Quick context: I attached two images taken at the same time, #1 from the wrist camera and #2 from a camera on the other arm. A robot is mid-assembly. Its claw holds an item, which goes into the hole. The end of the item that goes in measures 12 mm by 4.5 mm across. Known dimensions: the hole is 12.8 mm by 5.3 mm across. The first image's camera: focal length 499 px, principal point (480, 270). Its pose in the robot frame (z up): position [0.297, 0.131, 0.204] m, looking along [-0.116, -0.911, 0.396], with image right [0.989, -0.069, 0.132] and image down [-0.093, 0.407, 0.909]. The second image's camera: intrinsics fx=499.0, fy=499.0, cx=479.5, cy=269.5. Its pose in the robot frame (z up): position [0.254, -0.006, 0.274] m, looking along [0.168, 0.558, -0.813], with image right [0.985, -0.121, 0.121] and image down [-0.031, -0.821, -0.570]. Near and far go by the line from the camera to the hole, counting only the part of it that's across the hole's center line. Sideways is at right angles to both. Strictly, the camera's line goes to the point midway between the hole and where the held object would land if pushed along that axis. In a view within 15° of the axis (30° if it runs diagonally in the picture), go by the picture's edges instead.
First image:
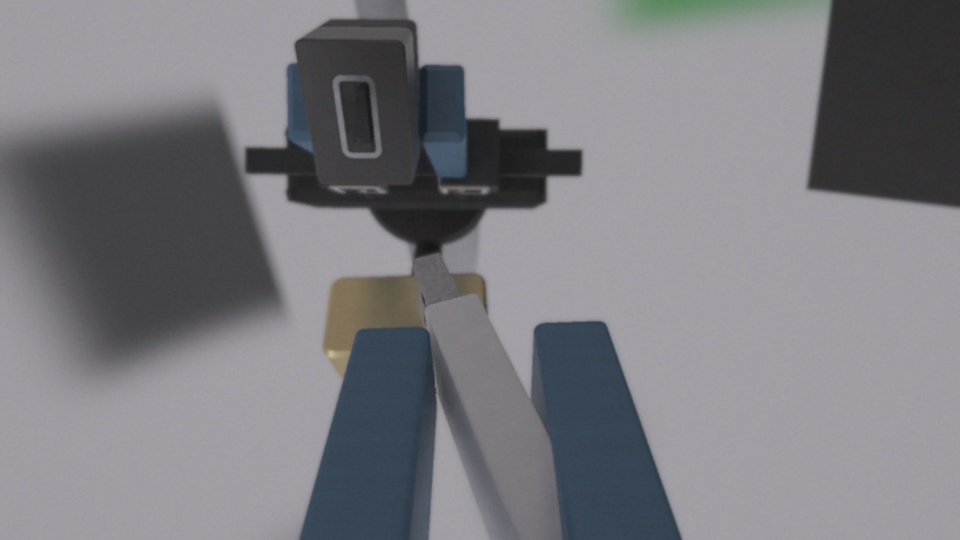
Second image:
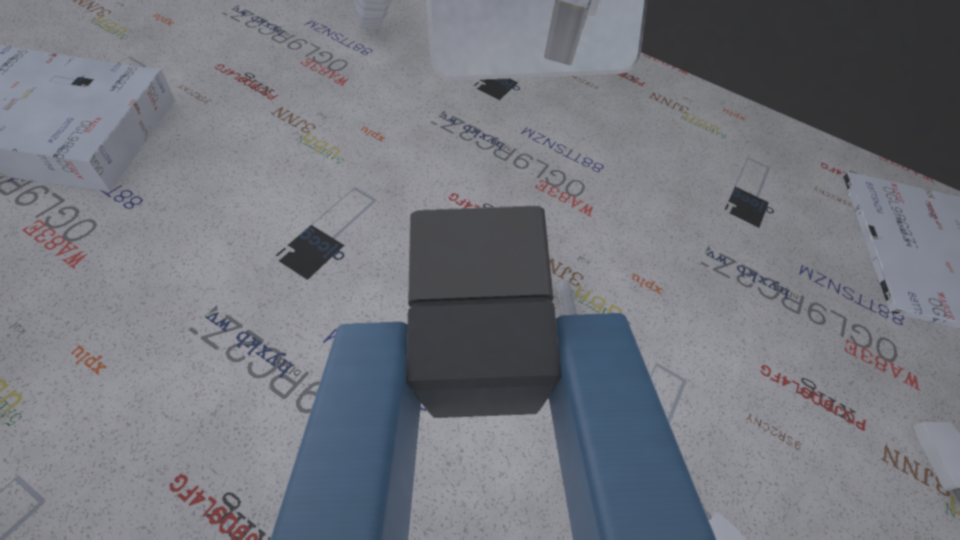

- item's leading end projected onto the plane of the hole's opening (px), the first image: (436, 211)
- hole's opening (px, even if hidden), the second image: (478, 248)

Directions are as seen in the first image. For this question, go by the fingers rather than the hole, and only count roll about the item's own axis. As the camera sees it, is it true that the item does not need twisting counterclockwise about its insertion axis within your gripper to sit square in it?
No

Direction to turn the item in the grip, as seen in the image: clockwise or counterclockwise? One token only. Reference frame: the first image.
counterclockwise
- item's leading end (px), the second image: (563, 36)
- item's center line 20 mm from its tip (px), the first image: (471, 384)
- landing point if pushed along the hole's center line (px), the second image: (583, 178)
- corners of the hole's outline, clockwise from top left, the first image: (337, 80), (369, 81), (376, 152), (348, 152)
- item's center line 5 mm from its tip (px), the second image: (572, 8)
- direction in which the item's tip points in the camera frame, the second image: [-0.31, 0.93, -0.22]
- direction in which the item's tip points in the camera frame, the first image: [-0.35, -0.66, 0.66]

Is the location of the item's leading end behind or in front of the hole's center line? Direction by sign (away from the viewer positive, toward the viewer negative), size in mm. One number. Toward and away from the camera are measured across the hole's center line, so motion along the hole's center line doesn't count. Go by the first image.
13.0

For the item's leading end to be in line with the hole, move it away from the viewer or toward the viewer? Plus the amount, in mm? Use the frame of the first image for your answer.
13.0 mm toward
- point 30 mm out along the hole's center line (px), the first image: (315, 191)

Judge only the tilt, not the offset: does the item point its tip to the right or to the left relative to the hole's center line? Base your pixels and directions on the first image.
left

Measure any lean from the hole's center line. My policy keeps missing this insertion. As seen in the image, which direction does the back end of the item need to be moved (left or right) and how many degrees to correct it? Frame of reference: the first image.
Left, 22 degrees
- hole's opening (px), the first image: (358, 118)

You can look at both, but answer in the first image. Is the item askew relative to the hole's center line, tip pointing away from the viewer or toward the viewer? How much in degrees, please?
3 deg toward

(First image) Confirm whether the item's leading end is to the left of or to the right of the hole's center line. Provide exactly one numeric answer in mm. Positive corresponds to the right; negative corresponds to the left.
18.7

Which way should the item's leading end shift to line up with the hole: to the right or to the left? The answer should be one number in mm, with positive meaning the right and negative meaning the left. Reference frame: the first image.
-18.7
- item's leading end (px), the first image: (428, 282)

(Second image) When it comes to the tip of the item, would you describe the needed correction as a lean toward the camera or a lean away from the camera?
Toward

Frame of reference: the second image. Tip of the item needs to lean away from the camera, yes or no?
No
